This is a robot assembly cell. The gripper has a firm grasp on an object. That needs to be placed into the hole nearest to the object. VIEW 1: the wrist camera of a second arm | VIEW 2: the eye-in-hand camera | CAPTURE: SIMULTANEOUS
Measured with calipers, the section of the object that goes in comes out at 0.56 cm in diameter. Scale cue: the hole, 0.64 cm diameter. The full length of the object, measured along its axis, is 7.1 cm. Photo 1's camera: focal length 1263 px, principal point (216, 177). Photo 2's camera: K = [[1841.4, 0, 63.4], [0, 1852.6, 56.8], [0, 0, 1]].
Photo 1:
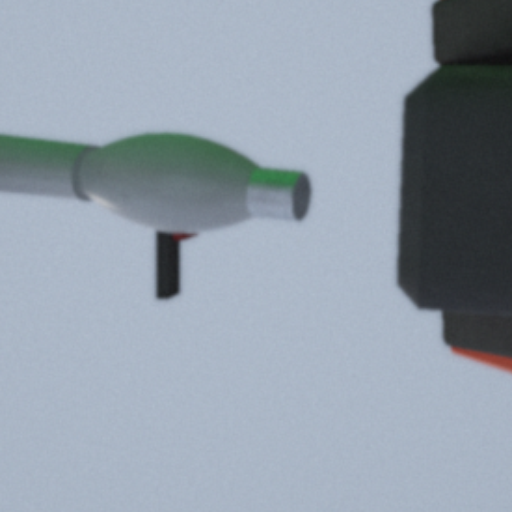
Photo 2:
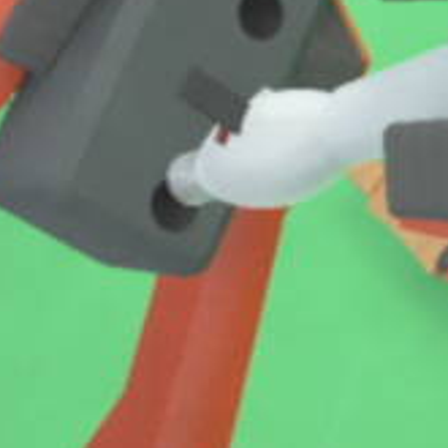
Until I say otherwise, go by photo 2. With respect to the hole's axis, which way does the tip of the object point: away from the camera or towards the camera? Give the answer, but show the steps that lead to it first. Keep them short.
Tip at (188, 180)
30 mm back along its center line: (367, 119)
If it were straight, that would be at (337, 188)
The difference has a component of 32.5 px away from the camera
At about 8.72 px/mm, that's 32.5 / 8.72 = 3.7 mm
Its rear end leans asin(3.7 / 30) = 7° that way, so its tip points towards the camera
So: towards
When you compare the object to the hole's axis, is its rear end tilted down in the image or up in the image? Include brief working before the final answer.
Tip at (188, 180)
30 mm back along its center line: (367, 119)
If it were straight, that would be at (337, 188)
The difference has a component of 72.0 px up in the image
At about 10.39 px/mm, that's 72.0 / 10.39 = 6.9 mm
Its rear end leans asin(6.9 / 30) = 13° that way, so its tip points down in the image
So: up
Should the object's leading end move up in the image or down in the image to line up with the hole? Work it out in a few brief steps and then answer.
Tip at (188, 180), hole at (174, 204)
Gap along the axis ≈ 10.9 mm
Pushed straight in, it lands at (143, 178)
Its miss has a component of 24.1 px up in the image
Scale that way ≈ 8.64 px/mm
Offset = 24.1 / 8.64 = 2.8 mm
So: down
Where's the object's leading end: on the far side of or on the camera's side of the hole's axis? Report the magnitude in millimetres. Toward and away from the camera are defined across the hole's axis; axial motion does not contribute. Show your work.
Photo 2: tip at (188, 180), hole at (174, 204)
Photo 1: tip at (301, 197), hole at (403, 155)
Let g be the gap along the axis, d the offset away from photo 2's camera, and s the offset downward in photo 2
s ≈ -2.8 mm
In photo 2 it looks 1.3 mm out along the axis: 0.47 g + 0.88 d + 0.01 s = 1.3
In photo 1 it looks 10.8 mm out along the axis: 1.0 g - 0.02 d + 0.06 s = 10.8
Solving: g = 10.9 mm, d = -4.3 mm
So: 4.3 mm to the camera's side
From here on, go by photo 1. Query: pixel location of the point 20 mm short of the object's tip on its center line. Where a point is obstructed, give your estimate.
(143, 179)
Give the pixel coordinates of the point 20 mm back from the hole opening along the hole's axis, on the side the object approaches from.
(219, 148)
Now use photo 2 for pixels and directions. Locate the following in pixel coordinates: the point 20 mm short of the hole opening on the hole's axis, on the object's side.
(262, 211)
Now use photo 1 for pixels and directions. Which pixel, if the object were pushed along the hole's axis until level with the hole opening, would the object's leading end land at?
(402, 202)
